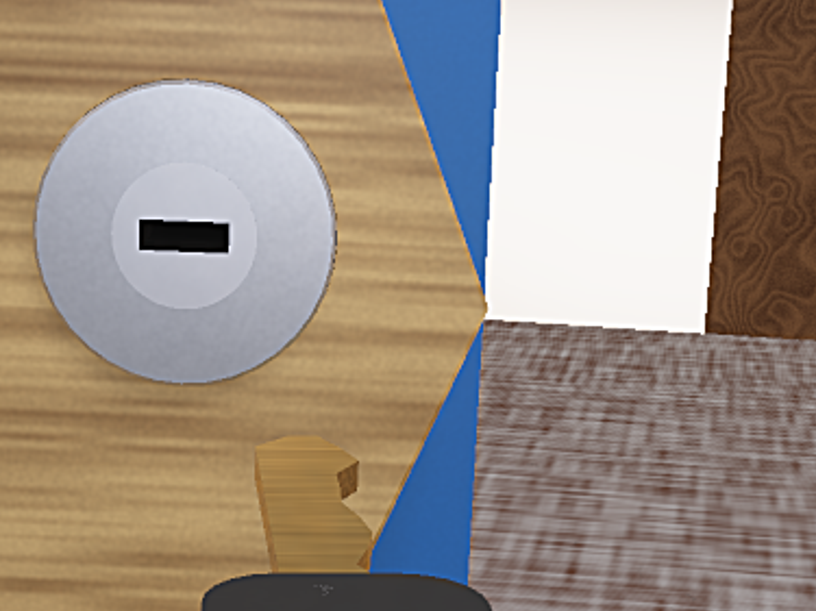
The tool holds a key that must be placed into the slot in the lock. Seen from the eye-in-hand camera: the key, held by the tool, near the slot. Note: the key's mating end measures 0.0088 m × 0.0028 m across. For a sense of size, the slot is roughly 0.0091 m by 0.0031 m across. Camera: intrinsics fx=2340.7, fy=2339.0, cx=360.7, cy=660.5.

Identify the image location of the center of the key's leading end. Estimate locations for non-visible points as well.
[302, 450]
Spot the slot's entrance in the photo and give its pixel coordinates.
[184, 236]
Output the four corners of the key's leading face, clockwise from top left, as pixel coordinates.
[287, 435], [317, 436], [316, 465], [286, 465]
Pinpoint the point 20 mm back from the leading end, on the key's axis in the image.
[322, 532]
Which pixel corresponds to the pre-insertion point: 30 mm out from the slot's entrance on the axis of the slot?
[160, 276]
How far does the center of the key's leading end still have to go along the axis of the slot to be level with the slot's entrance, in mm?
Unclear when looking along the axis: roughly 28 to 53 mm. A side view would settle it.
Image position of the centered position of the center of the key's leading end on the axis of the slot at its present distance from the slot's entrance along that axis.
[154, 286]
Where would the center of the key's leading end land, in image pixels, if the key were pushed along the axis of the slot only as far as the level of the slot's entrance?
[310, 378]
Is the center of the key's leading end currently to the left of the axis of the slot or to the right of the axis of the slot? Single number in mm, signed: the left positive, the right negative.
-12.7
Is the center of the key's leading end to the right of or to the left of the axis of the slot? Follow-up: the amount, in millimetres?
12.7 mm right
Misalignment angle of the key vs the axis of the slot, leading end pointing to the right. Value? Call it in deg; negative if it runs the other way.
-6
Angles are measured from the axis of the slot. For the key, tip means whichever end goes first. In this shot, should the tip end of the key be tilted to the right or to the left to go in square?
It should be tilted to the right.
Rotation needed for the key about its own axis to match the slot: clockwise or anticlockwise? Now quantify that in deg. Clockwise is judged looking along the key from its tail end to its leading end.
0°
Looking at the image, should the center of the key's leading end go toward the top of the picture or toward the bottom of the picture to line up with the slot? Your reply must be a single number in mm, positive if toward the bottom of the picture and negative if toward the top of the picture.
-14.5
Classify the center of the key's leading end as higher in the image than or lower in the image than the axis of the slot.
lower
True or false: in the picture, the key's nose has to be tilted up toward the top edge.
False
